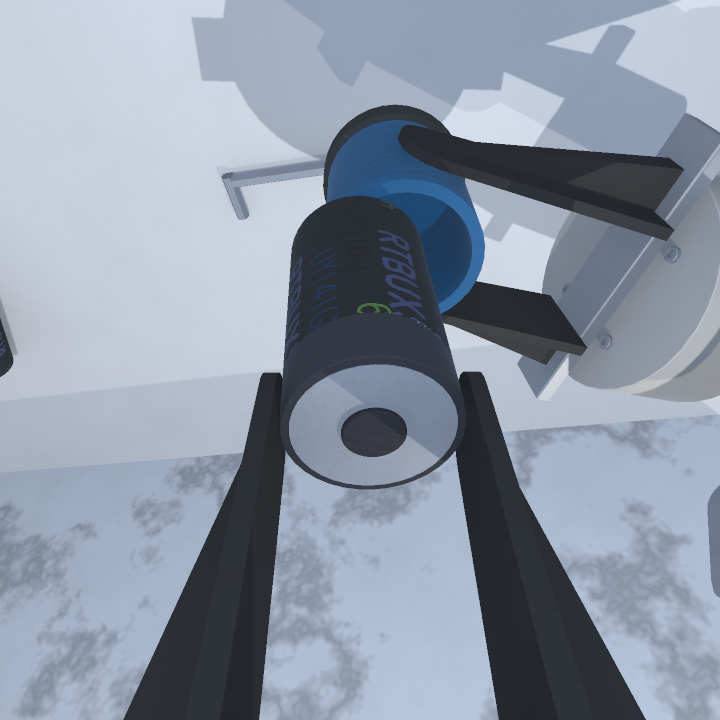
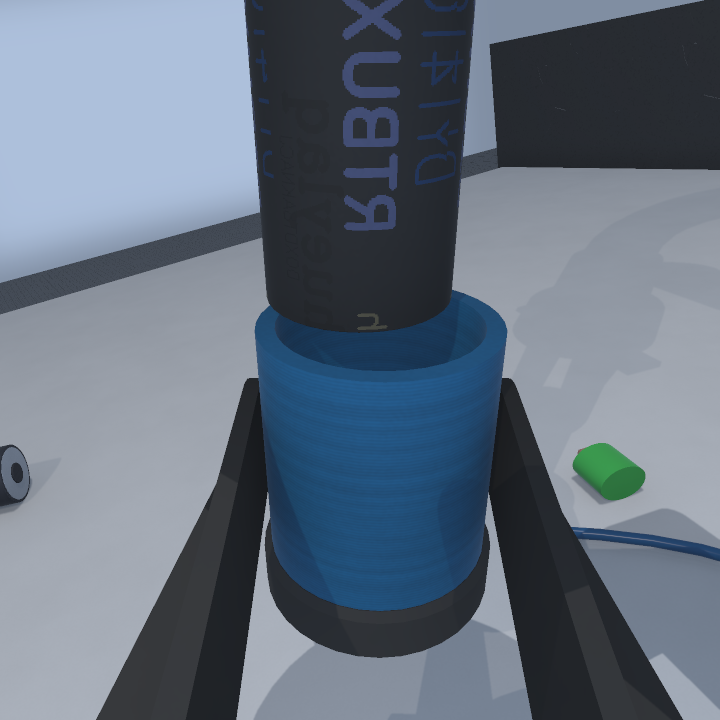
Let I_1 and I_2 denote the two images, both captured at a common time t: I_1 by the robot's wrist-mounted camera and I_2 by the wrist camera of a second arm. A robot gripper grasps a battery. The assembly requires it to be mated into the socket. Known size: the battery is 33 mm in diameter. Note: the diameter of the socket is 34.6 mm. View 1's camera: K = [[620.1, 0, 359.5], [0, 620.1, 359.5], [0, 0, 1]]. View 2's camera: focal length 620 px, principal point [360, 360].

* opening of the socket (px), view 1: [403, 257]
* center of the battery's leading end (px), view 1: [357, 256]
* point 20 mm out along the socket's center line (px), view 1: [409, 300]
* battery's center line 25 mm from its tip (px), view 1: [362, 313]
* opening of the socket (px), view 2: [380, 321]
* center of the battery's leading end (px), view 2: [359, 293]
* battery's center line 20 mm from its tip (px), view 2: [359, 180]
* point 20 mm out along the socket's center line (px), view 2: [382, 199]
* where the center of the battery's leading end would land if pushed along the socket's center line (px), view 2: [359, 296]
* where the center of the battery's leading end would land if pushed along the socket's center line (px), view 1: [357, 255]
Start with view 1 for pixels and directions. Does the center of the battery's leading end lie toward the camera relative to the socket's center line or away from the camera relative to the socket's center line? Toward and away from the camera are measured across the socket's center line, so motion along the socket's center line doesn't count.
toward
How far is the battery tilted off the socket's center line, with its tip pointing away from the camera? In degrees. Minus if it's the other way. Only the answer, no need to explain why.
-1
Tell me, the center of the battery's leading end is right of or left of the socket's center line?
left
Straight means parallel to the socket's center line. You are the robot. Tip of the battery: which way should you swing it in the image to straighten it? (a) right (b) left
a
